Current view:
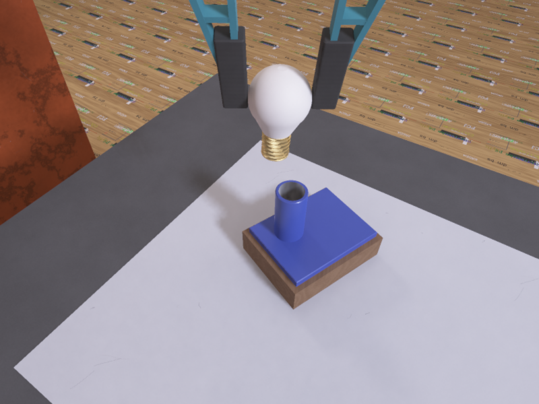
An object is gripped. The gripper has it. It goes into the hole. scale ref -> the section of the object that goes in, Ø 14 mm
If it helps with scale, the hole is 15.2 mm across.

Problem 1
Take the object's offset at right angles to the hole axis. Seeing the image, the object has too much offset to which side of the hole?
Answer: The left

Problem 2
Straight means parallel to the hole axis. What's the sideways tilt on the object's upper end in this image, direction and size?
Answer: Right, 2.4°

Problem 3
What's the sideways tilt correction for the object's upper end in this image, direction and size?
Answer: Left, 2.4°

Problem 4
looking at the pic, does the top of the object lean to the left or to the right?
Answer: right

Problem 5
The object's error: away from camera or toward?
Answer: Toward the camera.

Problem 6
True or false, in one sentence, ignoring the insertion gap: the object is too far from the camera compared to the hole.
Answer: False, it is not too far from the camera.

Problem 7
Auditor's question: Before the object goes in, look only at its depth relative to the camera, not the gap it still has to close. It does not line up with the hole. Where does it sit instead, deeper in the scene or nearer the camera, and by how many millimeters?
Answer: Nearer the camera, 9.2 mm
